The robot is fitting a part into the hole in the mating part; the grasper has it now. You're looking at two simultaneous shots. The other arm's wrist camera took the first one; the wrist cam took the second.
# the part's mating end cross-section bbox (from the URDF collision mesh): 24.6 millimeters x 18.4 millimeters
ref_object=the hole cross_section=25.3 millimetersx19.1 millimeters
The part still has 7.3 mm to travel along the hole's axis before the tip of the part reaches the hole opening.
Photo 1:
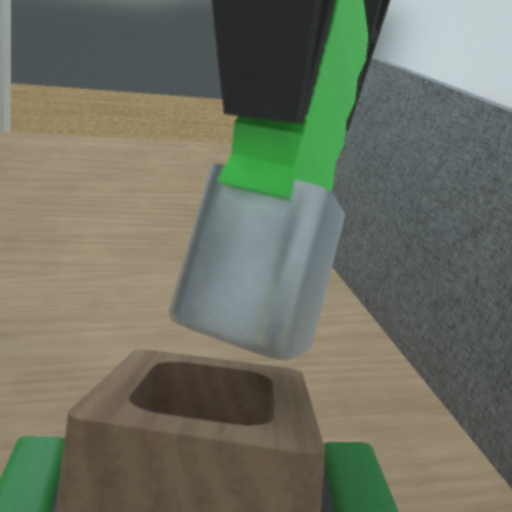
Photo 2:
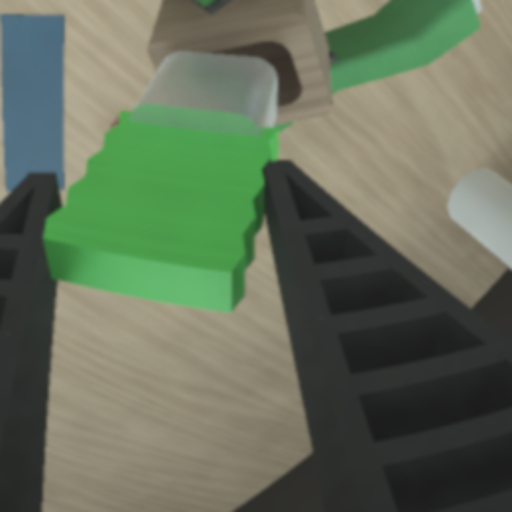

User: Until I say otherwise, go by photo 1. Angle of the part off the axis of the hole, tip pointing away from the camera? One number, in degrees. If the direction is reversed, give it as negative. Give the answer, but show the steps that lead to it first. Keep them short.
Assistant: If it were straight, the part would be seen about 79° from end-on
It's seen about 83° from end-on
Its tail end leans 83 - 79 = 4° away from the camera, so its tip points toward the camera
Final answer: -4
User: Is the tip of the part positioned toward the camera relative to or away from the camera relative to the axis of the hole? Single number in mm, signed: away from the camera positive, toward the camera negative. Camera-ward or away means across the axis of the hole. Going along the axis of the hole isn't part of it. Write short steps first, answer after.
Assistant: Photo 1: tip at (242, 336), hole at (207, 388)
Photo 2: tip at (220, 89), hole at (241, 81)
Let g be the gap along the axis, d the offset away from photo 1's camera, and s the offset to the right in photo 1
s ≈ 4.4 mm
In photo 1 it looks 7.7 mm out along the axis: 0.96 g + 0.28 d - 0.01 s = 7.7
In photo 2 it looks -4.3 mm across the axis (right is positive): -0.91 d - 0.41 s = -4.3
Solving: g = 7.3 mm, d = 2.7 mm
Final answer: 2.7
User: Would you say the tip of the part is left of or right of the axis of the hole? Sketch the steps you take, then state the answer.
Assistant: Tip at (242, 336), hole at (207, 388)
Gap along the axis ≈ 7.3 mm
Pushed straight in, it lands at (237, 386)
Its miss has a component of 30.4 px right
Scale that way ≈ 6.85 px/mm
Offset = 30.4 / 6.85 = 4.4 mm
Final answer: right
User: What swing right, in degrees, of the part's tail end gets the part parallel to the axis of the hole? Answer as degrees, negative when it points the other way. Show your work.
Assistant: Tip at (242, 336)
30 mm back along its center line: (293, 148)
If it were straight, that would be at (259, 140)
The difference has a component of 35.5 px right
At about 6.38 px/mm, that's 35.5 / 6.38 = 5.6 mm
Its tail end leans asin(5.6 / 30) = 11° that way, so its tip points left
Final answer: -11
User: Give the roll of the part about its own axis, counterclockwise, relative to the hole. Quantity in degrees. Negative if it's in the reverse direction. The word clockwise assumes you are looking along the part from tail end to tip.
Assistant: -16
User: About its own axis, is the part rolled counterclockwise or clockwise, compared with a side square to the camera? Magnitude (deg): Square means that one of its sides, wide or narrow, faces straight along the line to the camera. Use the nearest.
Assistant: 15° clockwise
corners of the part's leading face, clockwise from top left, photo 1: (159, 317), (215, 317), (311, 351), (280, 362)
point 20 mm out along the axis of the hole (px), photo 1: (220, 248)
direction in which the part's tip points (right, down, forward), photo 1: [-0.28, 0.95, -0.15]
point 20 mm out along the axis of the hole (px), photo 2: (234, 142)
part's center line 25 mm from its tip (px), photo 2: (191, 156)
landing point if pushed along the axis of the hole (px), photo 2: (223, 69)
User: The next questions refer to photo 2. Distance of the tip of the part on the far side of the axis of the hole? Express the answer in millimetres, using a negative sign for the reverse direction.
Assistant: -2.9
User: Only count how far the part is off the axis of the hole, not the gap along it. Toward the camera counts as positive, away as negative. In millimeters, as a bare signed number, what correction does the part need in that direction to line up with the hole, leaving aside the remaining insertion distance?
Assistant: -2.9
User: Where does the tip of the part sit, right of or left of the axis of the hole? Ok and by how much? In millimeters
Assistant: 4.4 mm left
